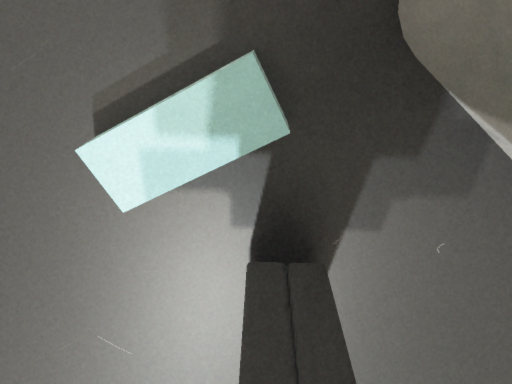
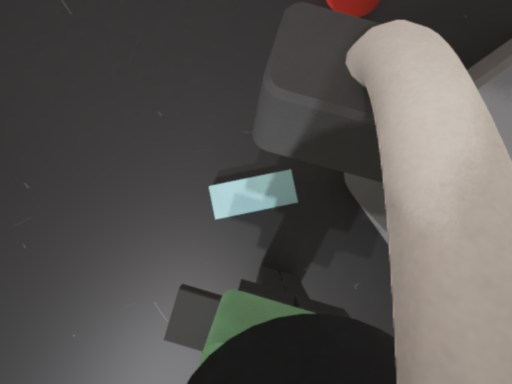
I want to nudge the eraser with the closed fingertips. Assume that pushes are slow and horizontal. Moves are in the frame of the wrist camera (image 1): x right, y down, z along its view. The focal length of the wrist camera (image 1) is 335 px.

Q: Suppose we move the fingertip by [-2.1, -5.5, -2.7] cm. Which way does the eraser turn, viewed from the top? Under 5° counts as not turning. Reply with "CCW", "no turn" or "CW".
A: CCW

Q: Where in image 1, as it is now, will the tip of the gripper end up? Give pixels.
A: [213, 108]

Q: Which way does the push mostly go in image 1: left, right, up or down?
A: up

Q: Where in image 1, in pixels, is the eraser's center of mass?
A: [185, 135]

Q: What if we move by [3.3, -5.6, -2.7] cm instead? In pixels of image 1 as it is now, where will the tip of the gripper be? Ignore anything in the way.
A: [414, 108]
